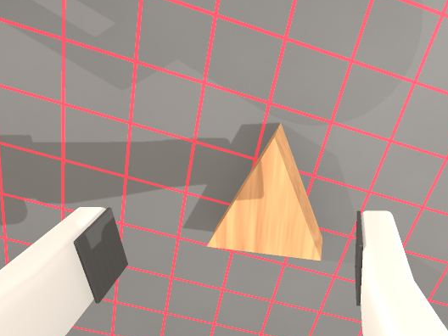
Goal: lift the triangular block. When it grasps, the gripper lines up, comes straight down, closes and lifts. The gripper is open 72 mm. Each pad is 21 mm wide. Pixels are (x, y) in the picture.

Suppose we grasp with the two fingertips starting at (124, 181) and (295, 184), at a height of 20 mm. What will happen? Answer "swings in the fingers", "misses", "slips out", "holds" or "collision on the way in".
misses
